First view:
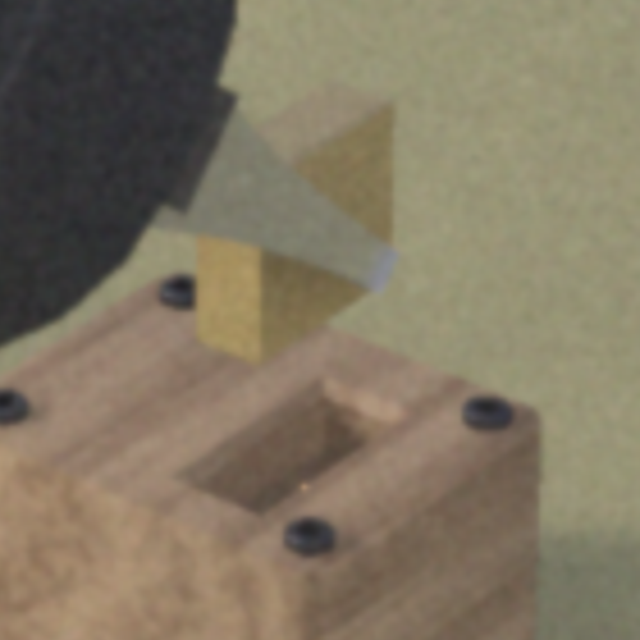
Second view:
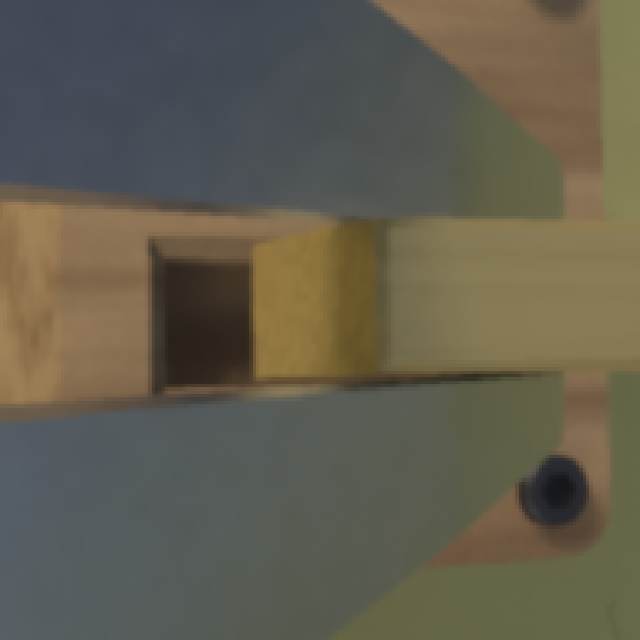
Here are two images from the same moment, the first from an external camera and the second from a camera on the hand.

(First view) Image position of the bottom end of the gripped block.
[294, 313]

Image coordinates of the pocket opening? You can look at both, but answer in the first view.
[292, 444]

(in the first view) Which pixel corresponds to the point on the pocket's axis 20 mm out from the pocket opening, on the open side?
[293, 289]

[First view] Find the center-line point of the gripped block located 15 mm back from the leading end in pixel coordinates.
[295, 194]

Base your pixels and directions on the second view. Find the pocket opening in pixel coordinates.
[333, 321]

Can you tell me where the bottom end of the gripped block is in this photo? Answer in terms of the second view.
[420, 311]

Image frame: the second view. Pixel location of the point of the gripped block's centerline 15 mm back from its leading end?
[513, 301]

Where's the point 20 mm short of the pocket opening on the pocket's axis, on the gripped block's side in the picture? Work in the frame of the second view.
[436, 310]

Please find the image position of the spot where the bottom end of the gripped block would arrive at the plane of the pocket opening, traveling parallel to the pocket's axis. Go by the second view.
[336, 321]

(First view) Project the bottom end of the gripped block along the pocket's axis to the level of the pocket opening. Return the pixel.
[293, 443]

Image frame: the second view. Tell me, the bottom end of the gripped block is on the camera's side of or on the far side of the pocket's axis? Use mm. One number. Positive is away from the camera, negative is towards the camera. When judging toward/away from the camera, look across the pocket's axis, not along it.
0.2

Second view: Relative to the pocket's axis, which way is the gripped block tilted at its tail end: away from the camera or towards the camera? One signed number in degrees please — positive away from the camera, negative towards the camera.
0.0

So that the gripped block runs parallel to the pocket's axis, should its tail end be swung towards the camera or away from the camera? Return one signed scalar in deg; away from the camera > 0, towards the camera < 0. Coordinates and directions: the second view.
0.0

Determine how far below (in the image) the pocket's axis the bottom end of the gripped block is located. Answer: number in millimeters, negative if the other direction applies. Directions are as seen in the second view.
0.0

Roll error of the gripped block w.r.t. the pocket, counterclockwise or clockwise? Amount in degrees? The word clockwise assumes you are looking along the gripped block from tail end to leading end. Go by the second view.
0.0°
